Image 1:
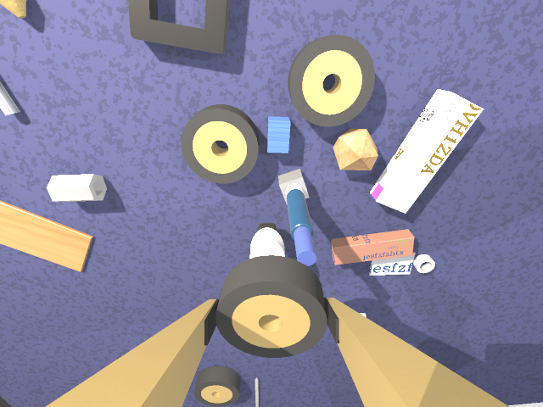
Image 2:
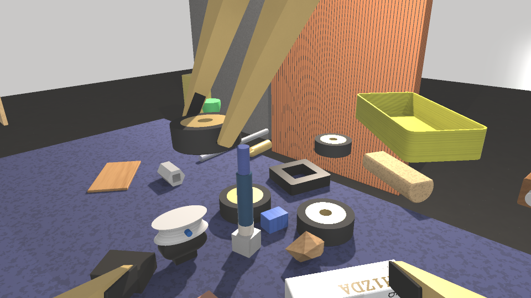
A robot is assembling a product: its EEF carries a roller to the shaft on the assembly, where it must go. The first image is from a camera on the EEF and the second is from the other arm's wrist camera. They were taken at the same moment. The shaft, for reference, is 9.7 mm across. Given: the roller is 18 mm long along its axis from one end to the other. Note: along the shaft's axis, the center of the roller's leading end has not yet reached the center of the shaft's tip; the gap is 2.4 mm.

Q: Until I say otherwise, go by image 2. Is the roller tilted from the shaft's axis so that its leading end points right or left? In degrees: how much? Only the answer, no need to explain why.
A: 2° right
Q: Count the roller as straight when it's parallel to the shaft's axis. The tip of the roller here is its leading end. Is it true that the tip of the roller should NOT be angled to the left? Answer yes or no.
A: no
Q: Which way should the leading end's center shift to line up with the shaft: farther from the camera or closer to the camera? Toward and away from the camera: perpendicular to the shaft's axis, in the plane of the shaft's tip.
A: closer
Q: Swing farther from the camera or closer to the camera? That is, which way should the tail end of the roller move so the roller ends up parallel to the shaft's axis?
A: closer
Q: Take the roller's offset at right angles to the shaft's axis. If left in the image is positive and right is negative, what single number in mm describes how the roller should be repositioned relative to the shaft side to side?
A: -27 mm
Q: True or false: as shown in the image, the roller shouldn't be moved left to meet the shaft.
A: True
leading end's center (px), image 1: [272, 293]
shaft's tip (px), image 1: [306, 258]
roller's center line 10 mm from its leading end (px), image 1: [271, 309]
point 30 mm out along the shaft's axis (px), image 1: [315, 306]
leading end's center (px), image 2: [207, 143]
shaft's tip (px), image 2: [243, 146]
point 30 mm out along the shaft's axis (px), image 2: [241, 108]
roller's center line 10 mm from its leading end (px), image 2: [206, 130]
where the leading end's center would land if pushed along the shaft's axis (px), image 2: [207, 146]
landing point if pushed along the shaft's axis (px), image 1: [272, 290]
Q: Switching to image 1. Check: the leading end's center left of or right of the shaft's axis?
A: left
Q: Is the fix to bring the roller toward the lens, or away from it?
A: Toward the lens, 19 mm.
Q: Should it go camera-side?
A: Yes.
